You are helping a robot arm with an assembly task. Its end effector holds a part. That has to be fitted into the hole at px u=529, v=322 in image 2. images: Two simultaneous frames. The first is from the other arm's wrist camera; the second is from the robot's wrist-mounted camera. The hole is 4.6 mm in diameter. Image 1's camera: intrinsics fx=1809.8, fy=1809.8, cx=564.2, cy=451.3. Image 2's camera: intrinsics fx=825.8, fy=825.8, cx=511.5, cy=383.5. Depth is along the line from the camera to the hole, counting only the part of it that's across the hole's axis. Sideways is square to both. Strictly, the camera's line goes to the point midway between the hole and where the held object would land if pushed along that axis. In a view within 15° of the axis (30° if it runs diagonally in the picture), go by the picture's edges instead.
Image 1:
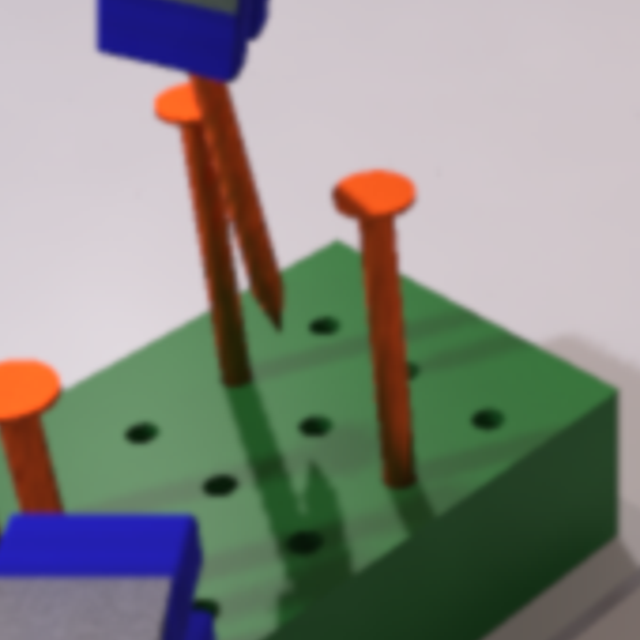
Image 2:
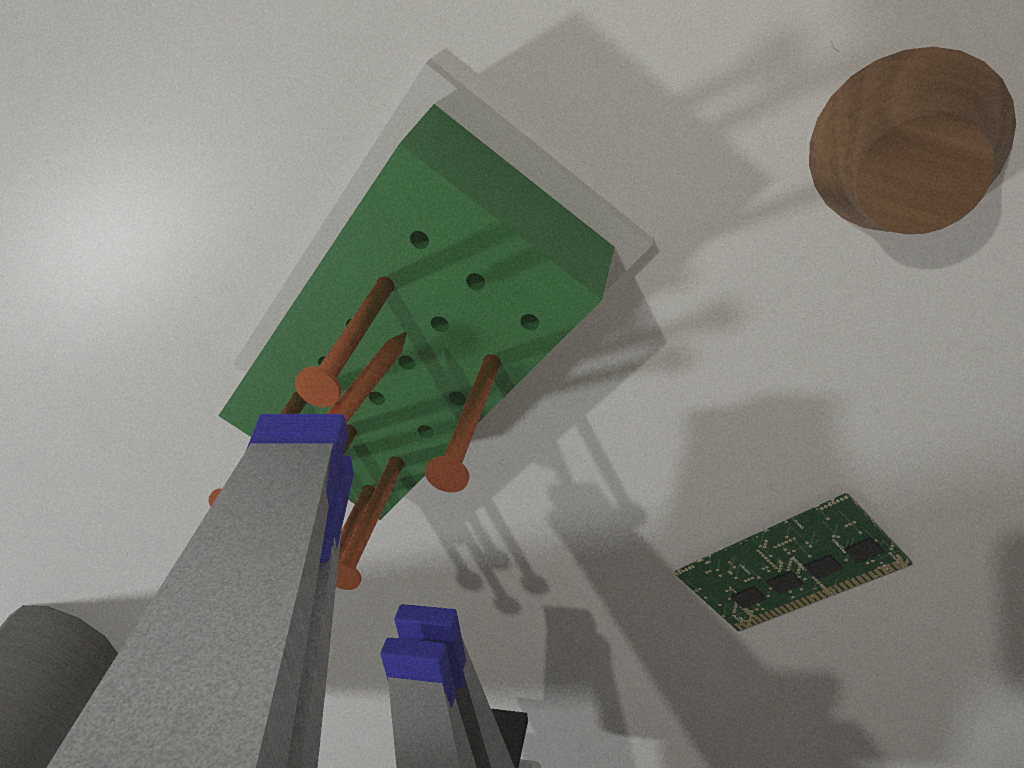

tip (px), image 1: [279, 331]
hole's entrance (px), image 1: [488, 419]
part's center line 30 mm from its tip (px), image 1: [221, 126]
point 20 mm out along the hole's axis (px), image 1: [481, 293]
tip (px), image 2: [405, 332]
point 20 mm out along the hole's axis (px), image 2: [512, 370]
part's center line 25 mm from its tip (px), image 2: [354, 395]
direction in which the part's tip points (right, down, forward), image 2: [0.32, -0.57, 0.75]
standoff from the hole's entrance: 1.18 cm
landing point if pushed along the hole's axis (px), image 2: [420, 306]
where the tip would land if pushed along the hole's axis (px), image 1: [289, 403]
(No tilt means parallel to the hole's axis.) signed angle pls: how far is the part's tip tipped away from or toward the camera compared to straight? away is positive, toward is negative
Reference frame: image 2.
-3°
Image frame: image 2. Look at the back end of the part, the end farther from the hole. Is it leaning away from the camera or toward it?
Away
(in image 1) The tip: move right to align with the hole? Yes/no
yes
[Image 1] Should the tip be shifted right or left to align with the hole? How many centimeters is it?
right, 2.59 cm
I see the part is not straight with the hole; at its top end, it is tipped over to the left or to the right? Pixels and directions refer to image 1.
It is tipped to the left.
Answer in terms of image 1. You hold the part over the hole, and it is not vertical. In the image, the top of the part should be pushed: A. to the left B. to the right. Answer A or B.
B
